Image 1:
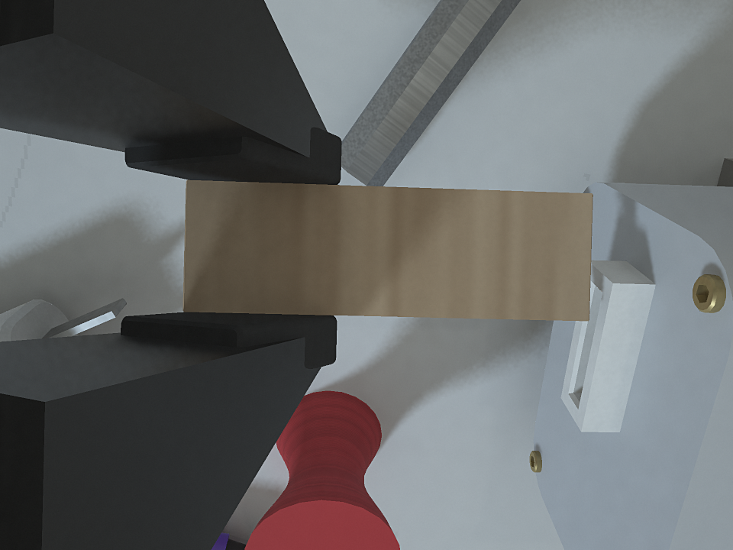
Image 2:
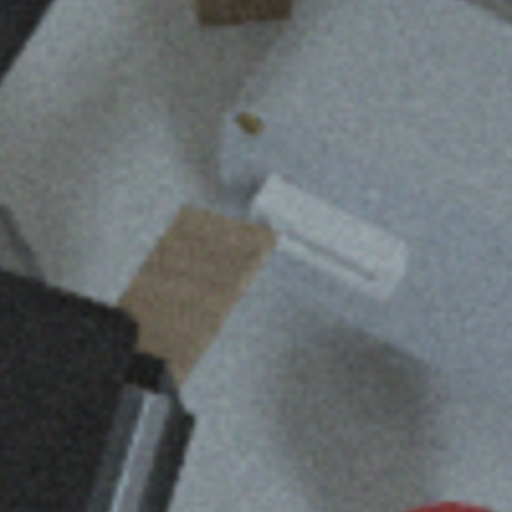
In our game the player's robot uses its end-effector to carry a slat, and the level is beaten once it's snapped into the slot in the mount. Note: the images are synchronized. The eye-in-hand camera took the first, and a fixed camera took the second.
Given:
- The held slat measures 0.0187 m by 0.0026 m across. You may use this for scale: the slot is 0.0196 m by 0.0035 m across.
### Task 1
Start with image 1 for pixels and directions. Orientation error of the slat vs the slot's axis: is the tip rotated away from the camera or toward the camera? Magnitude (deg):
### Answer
0 degrees

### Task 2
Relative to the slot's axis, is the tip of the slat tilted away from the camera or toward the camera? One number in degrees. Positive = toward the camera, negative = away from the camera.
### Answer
0

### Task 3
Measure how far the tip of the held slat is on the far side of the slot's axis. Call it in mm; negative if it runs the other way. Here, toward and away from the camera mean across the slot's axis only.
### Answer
-6.7

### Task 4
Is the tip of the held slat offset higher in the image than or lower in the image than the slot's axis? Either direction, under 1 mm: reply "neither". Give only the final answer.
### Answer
higher

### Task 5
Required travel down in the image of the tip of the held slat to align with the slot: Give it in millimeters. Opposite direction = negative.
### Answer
+13.7

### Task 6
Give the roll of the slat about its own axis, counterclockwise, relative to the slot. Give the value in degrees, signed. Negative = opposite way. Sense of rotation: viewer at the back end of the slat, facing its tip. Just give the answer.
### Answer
+21
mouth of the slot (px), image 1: (584, 346)
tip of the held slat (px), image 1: (588, 257)
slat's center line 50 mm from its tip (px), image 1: (249, 248)
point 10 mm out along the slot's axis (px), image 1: (522, 344)
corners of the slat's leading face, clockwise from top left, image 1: (586, 195), (593, 193), (590, 321), (582, 319)
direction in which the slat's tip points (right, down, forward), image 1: [1.00, 0.03, 0.05]
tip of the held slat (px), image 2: (232, 221)
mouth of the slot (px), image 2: (319, 253)
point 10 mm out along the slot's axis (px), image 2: (288, 298)
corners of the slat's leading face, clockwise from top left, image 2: (184, 203), (276, 228), (280, 239), (188, 213)
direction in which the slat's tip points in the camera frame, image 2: [0.50, -0.79, 0.34]
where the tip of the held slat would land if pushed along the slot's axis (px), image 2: (239, 210)
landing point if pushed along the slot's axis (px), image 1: (603, 258)
